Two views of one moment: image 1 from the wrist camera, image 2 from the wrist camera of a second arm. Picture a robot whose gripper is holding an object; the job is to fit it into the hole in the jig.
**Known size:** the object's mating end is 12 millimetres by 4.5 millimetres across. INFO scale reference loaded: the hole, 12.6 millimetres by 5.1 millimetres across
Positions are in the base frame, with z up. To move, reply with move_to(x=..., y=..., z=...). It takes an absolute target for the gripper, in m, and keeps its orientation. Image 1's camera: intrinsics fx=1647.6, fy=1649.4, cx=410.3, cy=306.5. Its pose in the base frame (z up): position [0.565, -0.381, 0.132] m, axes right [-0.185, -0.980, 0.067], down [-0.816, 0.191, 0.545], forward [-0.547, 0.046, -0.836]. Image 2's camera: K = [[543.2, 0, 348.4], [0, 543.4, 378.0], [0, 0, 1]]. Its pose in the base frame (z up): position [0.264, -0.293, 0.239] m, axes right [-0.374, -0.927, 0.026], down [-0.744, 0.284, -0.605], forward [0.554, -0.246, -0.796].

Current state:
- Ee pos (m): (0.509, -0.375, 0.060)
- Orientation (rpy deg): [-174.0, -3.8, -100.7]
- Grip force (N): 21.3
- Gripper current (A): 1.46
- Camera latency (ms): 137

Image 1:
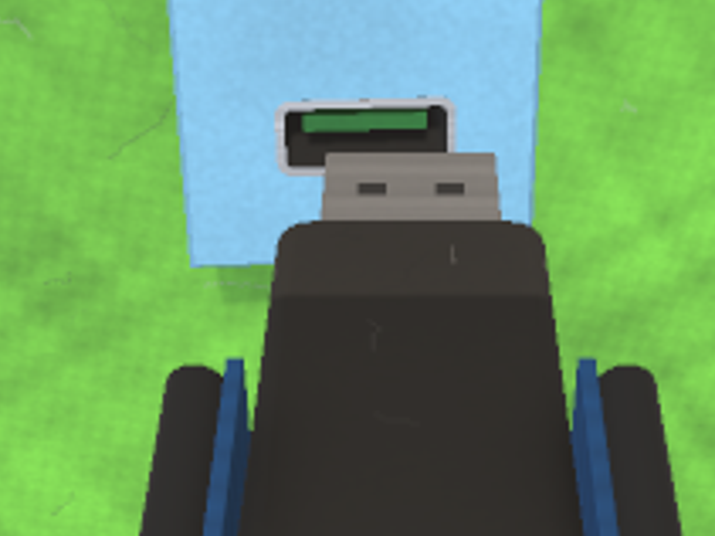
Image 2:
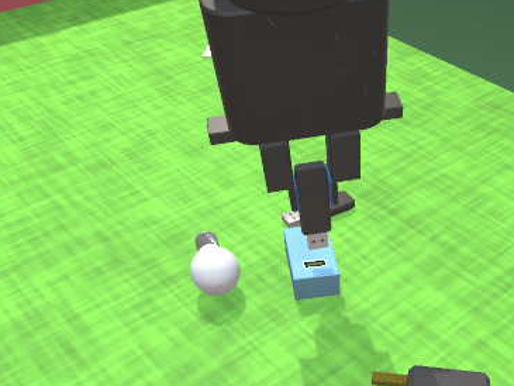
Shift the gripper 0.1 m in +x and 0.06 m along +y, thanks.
move_to(x=0.609, y=-0.315, z=0.060)
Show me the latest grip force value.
21.3 N
